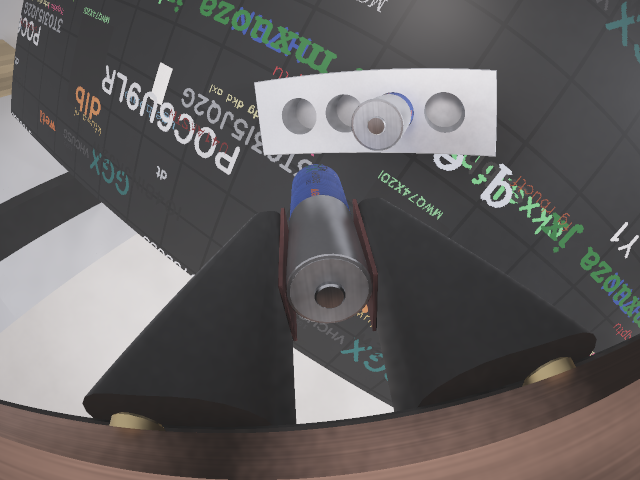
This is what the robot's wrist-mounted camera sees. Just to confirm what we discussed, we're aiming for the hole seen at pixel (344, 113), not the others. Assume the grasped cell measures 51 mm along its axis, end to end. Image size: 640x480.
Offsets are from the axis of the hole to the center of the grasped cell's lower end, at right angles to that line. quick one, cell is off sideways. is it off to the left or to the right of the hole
to the right

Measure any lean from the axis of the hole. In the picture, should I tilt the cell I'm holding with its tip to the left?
No

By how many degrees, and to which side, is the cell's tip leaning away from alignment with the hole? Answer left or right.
22 degrees, left

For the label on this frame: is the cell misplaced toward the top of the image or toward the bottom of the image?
Bottom

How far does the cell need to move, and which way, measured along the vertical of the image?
17.4 mm toward the top
